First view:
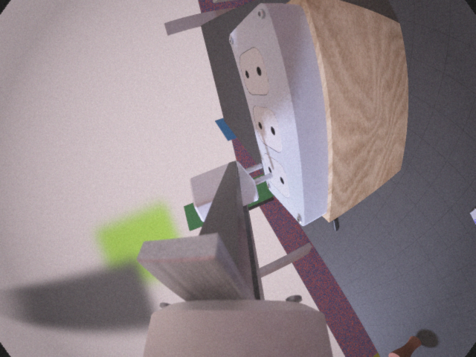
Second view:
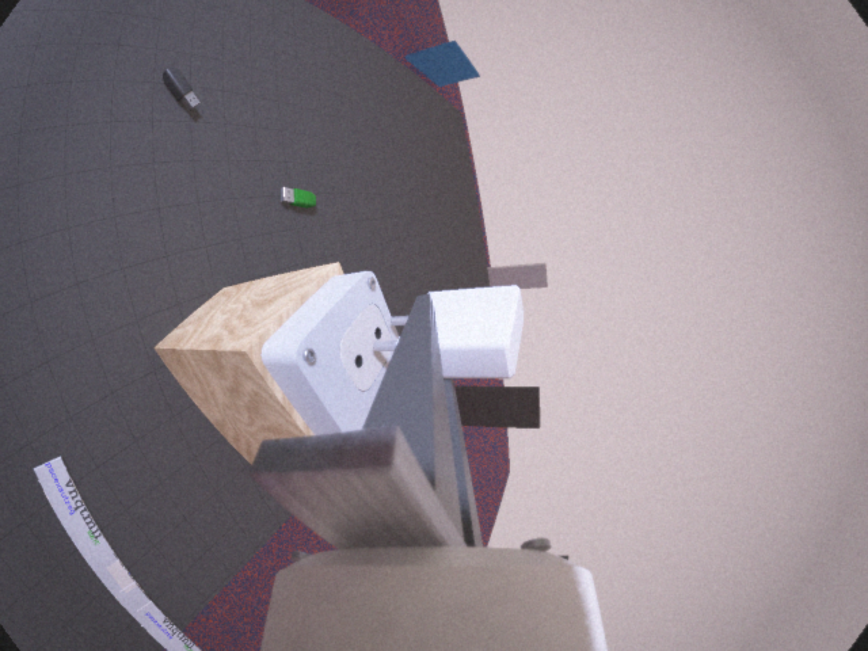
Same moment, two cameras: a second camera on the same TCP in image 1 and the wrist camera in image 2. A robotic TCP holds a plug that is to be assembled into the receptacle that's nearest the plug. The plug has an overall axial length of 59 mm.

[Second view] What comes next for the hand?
Move the plug 5.9 mm down in the image and 8.8 mm closer to the camera. Then push it straight in.

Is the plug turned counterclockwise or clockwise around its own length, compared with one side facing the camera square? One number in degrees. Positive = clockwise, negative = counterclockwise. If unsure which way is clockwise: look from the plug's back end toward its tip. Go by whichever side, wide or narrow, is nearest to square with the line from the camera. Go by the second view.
-35
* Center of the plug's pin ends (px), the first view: [266, 169]
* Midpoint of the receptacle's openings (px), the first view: [275, 175]
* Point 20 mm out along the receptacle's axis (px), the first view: [251, 185]
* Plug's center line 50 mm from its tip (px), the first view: [206, 194]
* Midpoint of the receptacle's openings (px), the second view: [368, 346]
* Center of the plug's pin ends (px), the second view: [384, 333]
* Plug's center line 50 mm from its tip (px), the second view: [494, 329]
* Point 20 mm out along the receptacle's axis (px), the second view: [410, 346]
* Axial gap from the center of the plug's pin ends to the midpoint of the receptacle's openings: 2.4 mm
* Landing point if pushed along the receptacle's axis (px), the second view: [379, 333]
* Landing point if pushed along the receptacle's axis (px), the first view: [269, 168]

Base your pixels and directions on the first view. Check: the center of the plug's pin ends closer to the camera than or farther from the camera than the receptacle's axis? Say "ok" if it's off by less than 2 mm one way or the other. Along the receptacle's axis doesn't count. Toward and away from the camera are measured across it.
Farther
